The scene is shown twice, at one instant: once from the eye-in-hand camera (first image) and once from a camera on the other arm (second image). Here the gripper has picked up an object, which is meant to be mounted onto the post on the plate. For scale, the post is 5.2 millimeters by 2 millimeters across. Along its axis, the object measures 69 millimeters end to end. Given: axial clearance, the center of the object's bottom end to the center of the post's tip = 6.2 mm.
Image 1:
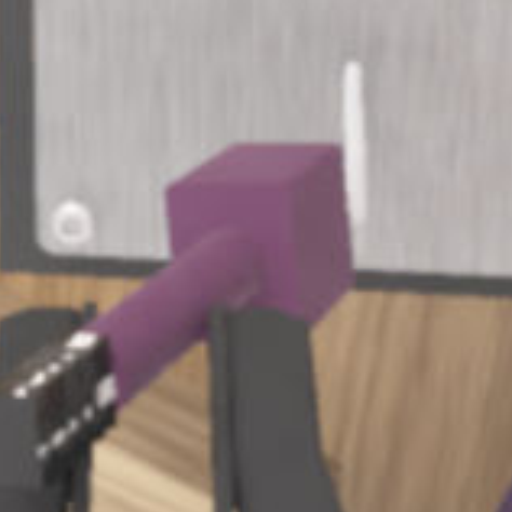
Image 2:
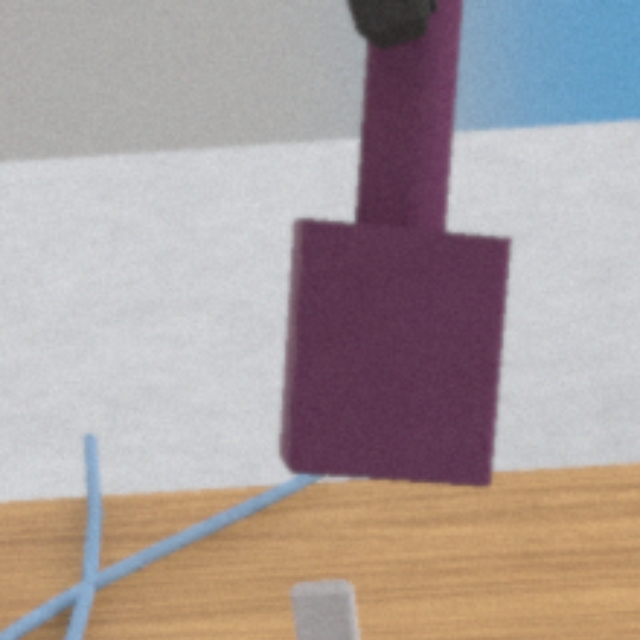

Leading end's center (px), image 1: (291, 215)
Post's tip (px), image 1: (357, 238)
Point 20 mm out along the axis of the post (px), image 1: (360, 324)
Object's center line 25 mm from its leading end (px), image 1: (214, 278)
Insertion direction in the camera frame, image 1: [0.09, -0.30, 0.95]
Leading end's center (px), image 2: (382, 472)
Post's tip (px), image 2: (320, 583)
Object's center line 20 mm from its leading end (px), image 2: (400, 225)
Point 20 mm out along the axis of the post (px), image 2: (289, 347)
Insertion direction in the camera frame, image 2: [0.07, 0.87, 0.48]
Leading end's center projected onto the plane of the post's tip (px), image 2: (390, 541)
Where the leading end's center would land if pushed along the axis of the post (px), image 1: (293, 192)

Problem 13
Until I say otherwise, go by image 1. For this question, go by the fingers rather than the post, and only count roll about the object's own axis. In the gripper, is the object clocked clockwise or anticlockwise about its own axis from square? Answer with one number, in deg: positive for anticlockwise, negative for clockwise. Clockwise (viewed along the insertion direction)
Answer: +6.0

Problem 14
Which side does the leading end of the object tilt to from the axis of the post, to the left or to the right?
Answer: Right

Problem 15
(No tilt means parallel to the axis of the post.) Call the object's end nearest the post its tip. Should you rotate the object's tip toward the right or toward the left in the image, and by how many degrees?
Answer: Toward the left, 16.5°

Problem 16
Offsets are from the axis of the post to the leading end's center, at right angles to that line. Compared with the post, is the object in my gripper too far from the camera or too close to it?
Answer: It's too close to the camera.

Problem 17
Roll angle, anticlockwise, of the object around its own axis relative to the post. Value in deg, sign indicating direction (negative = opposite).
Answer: +8.5

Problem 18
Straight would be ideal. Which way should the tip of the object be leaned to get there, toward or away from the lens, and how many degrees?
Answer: Toward the lens, 10.3°

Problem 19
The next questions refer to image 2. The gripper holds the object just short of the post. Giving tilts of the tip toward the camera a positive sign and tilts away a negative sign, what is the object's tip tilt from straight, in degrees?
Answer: +16.0°

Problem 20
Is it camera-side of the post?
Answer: No.
